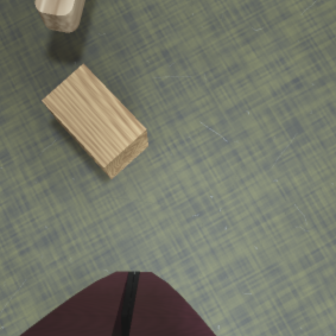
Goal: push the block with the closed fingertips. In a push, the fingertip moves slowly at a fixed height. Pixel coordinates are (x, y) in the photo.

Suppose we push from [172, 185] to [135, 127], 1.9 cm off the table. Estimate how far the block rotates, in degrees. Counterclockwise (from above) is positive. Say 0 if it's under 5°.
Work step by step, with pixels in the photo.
In the photo, it goes mostly up.
The center of mass is at [98, 124].
The push's line passes right of the center of mass.
Pushing up, right of the center of mass, turns it counterclockwise.
Answer: 14
